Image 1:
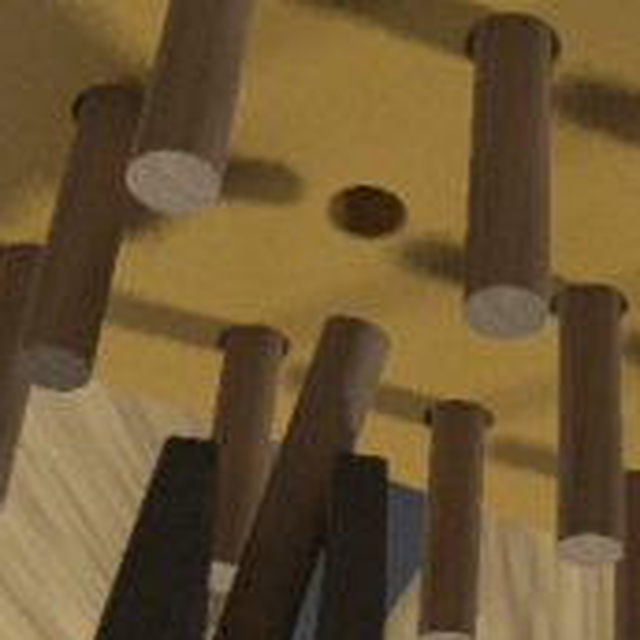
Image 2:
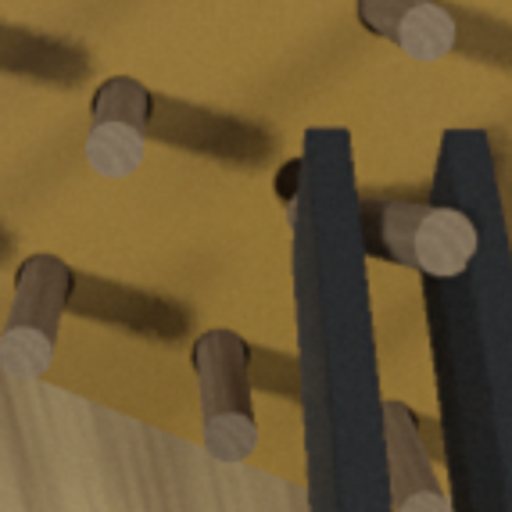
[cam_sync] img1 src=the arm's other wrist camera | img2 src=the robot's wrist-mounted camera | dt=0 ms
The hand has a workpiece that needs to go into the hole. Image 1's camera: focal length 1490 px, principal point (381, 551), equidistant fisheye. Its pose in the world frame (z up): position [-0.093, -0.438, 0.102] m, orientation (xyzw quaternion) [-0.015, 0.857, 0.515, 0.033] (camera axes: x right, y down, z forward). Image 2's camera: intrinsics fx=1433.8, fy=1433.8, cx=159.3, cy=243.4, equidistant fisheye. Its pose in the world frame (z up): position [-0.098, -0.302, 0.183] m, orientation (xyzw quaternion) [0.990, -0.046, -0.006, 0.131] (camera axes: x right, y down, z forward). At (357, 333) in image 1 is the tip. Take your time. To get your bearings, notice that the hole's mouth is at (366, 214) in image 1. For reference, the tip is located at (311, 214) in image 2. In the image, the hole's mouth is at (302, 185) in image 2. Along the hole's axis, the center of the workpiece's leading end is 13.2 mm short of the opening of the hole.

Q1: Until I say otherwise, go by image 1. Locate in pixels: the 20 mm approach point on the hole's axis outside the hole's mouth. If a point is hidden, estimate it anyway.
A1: (346, 404)
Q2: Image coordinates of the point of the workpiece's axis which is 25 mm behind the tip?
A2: (259, 616)
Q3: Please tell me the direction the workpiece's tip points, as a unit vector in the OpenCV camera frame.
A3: [0.29, -0.91, 0.31]
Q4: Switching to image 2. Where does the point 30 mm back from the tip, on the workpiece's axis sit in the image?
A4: (414, 236)
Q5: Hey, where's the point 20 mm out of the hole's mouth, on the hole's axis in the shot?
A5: (320, 227)
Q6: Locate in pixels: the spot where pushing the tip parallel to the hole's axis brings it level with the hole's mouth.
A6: (300, 187)
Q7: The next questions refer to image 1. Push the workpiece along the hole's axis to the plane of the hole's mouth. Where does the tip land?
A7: (369, 212)
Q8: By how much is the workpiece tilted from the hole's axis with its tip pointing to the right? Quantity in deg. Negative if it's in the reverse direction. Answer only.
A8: 12
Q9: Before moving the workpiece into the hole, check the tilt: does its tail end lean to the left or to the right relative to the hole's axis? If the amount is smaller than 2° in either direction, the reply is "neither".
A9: left
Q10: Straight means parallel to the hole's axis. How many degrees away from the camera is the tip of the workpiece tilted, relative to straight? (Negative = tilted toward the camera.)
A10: -10°
